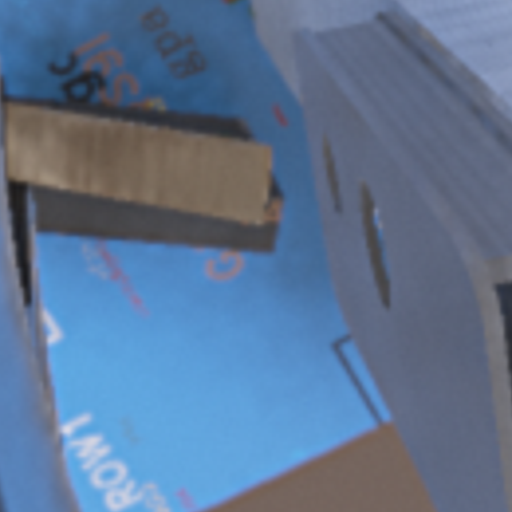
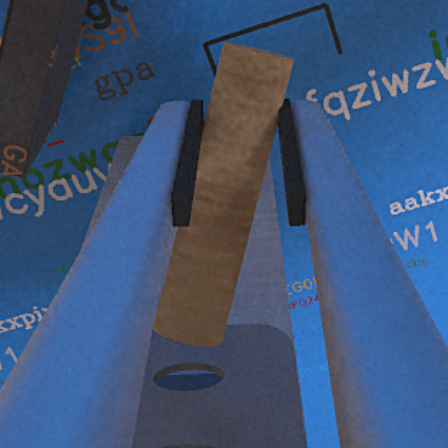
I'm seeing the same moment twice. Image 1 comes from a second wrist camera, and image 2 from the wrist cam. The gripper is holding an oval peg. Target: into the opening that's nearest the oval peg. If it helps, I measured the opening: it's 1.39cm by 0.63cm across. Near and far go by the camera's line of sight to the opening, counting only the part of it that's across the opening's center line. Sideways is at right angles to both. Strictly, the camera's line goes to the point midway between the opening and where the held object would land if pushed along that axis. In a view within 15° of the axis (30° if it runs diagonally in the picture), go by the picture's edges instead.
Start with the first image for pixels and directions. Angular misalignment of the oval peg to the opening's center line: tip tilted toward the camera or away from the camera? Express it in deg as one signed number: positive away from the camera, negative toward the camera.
-3
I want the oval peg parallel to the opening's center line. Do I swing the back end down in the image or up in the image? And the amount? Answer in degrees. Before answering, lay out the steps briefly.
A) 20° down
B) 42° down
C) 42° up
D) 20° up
Tip at (267, 185)
30 mm back along its center line: (76, 152)
If it were straight, that would be at (77, 223)
The difference has a component of 70.3 px up in the image
At about 6.7 px/mm, that's 70.3 / 6.7 = 10.5 mm
Its back end leans asin(10.5 / 30) = 20° that way, so its tip points down in the image
Answer: A
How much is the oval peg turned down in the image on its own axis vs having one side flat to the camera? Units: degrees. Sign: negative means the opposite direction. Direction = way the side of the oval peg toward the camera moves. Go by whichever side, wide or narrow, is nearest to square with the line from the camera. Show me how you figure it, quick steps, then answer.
Across its tip, its midline runs from (262, 221) to (272, 147)
Square to the camera, that would run from (263, 230) to (271, 141)
So it's rolled about 33° down in the image
Answer: 33
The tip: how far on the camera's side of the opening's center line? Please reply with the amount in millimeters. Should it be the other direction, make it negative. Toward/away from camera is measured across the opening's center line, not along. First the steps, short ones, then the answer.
The first image: tip at (267, 185), opening at (331, 173)
The second image: tip at (187, 335), opening at (188, 376)
Let g be the gap along the axis, d the offset away from the first image's camera, and s the offset downward in the first image
s ≈ -0.1 mm
In the first image it looks 9.8 mm out along the axis: 0.98 g + 0.19 d = 9.8
In the second image it looks 6.7 mm out along the axis: 0.66 g + 0.66 d - 0.35 s = 6.7
Solving: g = 10.0 mm, d = 0.1 mm
Answer: -0.1
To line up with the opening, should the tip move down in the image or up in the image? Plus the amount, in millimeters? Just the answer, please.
down, 0.1 mm
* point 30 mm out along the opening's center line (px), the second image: (182, 248)
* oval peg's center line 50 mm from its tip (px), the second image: (250, 83)
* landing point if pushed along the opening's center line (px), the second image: (189, 376)
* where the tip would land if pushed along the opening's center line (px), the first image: (331, 172)
